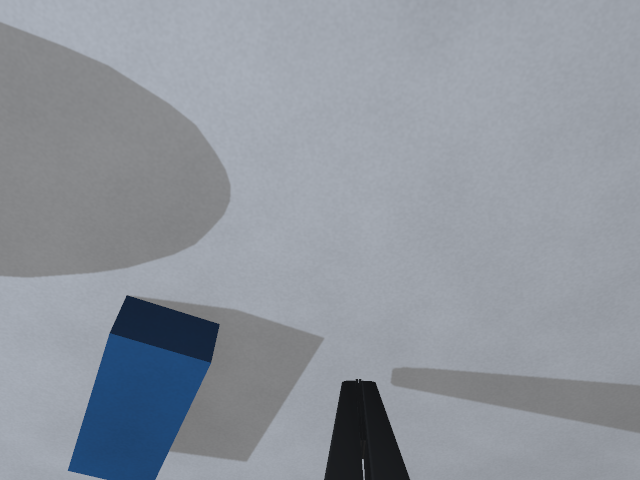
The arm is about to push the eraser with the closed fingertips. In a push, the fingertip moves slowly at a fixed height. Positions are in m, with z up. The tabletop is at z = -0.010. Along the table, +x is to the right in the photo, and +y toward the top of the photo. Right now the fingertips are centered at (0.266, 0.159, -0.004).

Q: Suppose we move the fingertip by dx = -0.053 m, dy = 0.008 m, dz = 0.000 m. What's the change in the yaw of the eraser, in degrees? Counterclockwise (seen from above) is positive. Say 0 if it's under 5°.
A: 34
